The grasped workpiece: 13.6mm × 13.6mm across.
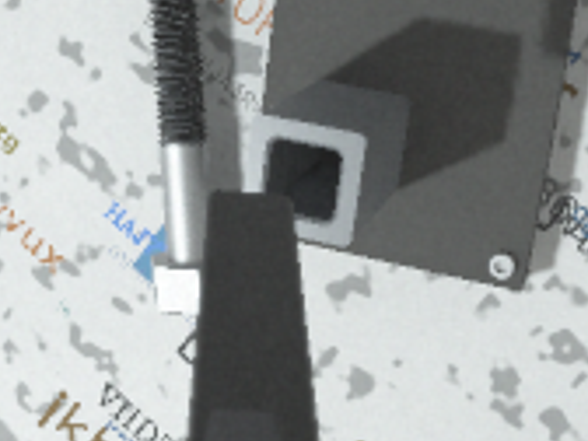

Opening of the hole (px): [301, 180]
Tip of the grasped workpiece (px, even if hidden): [247, 230]
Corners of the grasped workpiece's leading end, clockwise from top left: [213, 192], [288, 198], [281, 267], [207, 261]
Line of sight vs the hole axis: 22°
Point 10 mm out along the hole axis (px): [285, 194]
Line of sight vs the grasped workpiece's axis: 22°
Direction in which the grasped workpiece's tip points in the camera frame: [0.01, -0.31, 0.95]
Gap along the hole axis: 0.0329 m
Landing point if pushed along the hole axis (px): [306, 181]

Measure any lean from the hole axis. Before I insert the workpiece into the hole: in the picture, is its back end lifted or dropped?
Dropped

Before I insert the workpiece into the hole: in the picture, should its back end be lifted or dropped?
Lifted

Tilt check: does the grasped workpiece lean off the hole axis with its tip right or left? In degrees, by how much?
Left, 20°

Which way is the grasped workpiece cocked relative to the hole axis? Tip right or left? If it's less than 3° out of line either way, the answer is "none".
Left

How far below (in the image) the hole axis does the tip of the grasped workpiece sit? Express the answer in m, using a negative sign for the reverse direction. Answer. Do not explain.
0.0001
